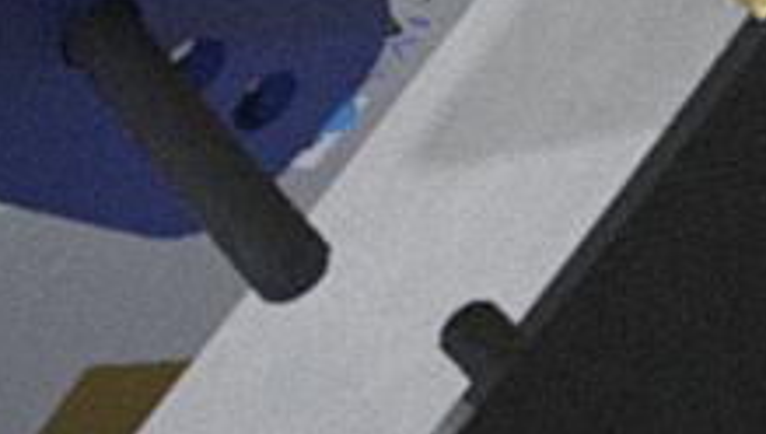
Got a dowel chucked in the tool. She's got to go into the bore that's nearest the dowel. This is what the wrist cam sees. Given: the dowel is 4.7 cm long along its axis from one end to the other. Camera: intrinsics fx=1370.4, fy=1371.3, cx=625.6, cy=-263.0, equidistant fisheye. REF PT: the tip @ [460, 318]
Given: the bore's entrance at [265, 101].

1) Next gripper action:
It's lined up and straight, so guide it straight in.
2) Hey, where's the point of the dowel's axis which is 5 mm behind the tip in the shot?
[500, 359]
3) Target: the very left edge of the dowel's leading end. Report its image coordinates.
[439, 336]
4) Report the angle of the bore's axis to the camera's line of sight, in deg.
60°
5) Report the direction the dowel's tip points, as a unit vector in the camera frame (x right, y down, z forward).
[-0.70, -0.52, 0.49]
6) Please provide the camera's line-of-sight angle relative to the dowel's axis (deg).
72°
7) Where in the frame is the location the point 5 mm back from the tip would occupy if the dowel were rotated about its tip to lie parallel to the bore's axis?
[500, 359]
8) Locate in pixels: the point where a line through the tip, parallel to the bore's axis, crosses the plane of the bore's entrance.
[262, 103]
